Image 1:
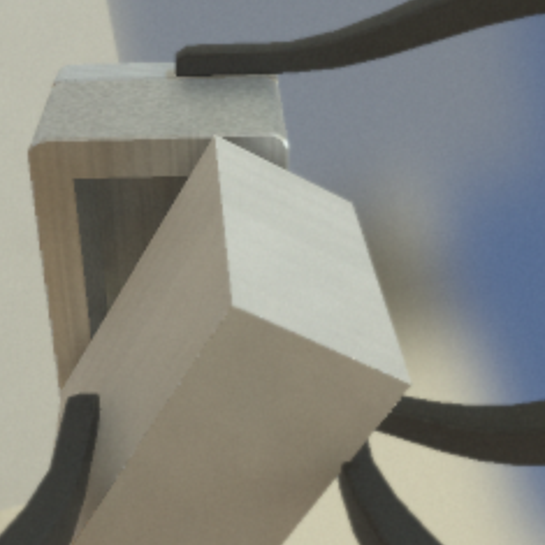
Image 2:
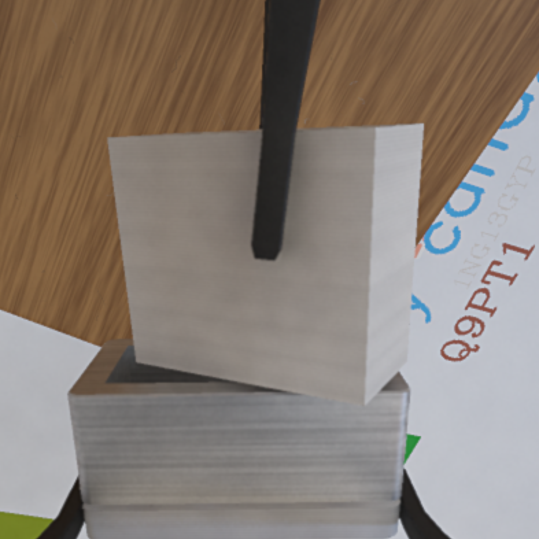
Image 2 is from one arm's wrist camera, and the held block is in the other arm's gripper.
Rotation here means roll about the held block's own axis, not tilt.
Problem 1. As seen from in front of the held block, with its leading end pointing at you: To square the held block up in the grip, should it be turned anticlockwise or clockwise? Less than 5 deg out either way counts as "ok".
clockwise
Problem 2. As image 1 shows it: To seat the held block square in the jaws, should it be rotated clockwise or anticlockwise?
anticlockwise
